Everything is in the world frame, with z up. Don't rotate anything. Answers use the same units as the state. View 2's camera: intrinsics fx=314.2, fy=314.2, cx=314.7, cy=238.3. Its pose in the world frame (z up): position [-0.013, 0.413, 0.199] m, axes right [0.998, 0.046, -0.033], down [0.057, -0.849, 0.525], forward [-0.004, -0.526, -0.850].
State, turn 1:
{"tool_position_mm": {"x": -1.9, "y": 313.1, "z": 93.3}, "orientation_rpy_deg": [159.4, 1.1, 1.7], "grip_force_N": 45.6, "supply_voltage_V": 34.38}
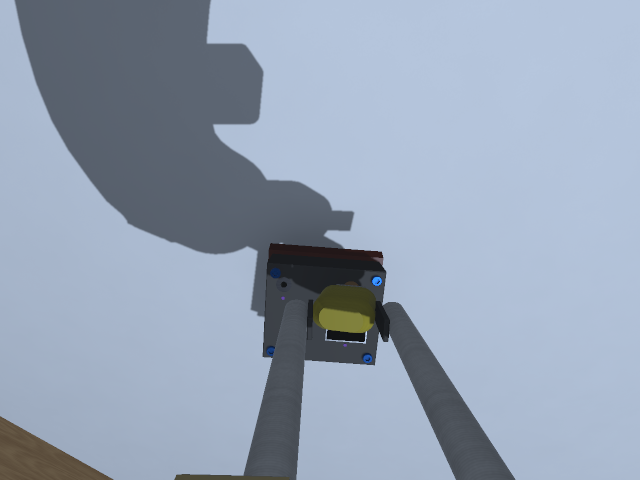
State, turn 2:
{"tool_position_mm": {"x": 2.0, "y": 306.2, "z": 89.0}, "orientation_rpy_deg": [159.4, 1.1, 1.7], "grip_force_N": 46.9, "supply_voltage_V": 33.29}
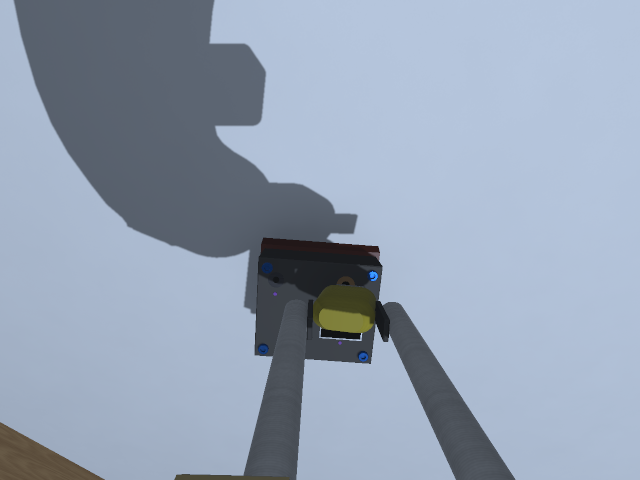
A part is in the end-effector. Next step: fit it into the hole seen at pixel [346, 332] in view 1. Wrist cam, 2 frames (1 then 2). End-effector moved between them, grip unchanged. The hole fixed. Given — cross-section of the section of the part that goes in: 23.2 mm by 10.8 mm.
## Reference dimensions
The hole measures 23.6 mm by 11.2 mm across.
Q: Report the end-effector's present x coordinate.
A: 2.0 mm

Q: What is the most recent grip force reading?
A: 46.9 N

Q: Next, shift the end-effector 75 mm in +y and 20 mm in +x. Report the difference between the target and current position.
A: {"x": 20.0, "y": 75.0, "z": 0.0}

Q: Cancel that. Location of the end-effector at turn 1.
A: {"x": -1.9, "y": 313.1, "z": 93.3}
